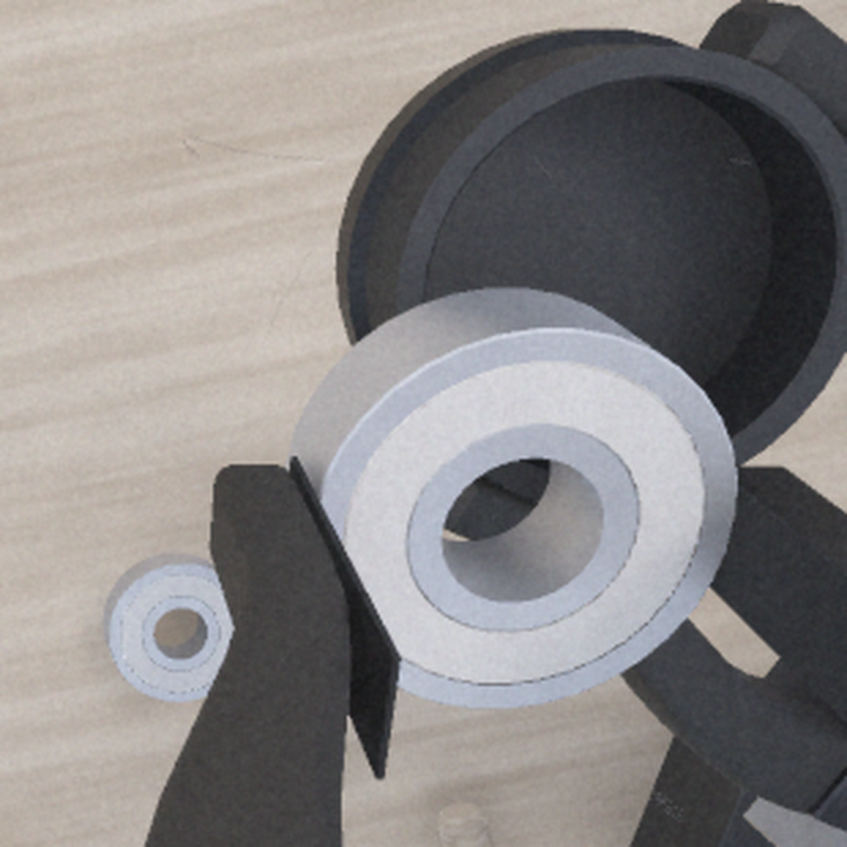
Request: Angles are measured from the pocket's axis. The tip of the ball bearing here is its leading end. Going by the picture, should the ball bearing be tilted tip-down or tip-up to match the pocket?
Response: tip-down

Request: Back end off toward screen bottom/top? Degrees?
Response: Toward screen bottom, 5°

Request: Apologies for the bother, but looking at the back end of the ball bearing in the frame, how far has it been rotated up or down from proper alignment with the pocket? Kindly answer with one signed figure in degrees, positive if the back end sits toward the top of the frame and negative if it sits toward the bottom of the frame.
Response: -5°

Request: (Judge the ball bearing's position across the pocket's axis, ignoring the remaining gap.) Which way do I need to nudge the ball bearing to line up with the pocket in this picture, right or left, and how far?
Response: Right, 13.6 mm

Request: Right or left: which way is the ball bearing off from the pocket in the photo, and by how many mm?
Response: Left, 13.6 mm

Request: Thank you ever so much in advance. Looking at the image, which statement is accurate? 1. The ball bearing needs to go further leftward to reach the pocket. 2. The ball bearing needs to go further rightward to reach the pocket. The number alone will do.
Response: 2

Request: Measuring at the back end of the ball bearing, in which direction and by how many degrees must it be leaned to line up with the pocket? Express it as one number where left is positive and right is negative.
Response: +2°

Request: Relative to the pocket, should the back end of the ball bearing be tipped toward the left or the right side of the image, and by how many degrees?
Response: Toward the left side, 2 degrees

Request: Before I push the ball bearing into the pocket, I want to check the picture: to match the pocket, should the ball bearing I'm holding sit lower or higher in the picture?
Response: higher

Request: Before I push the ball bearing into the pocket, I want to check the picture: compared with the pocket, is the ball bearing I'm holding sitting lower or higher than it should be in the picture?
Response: lower
